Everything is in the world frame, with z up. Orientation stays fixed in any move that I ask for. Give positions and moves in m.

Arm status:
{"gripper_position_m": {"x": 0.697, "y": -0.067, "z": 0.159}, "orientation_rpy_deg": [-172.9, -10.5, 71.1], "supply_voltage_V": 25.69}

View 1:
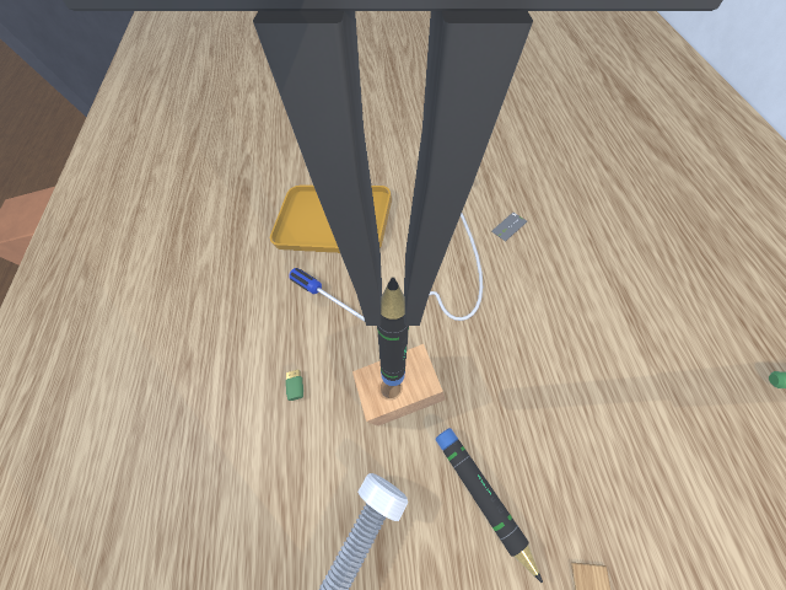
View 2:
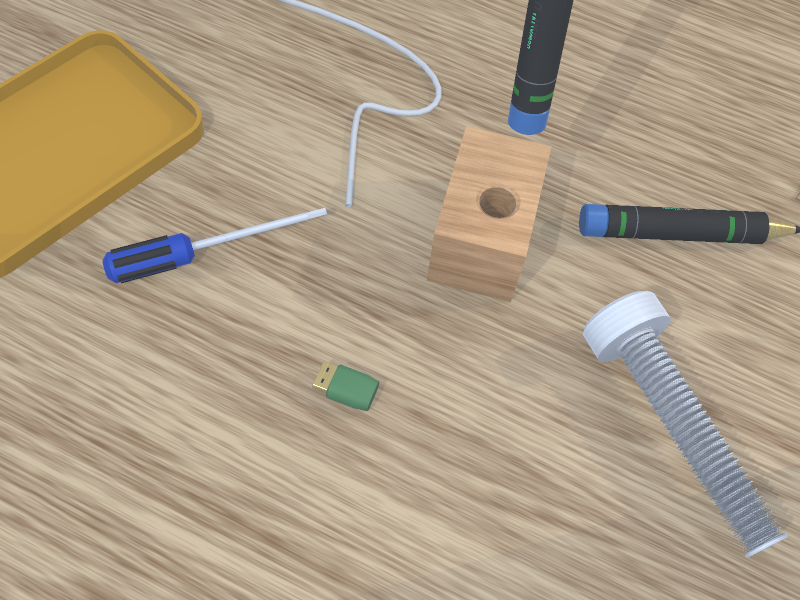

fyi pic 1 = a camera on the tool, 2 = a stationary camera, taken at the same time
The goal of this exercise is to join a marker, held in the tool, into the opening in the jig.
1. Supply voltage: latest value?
25.69 V

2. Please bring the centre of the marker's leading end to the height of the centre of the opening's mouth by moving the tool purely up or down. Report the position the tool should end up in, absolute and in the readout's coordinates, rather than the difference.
{"x": 0.697, "y": -0.067, "z": 0.115}
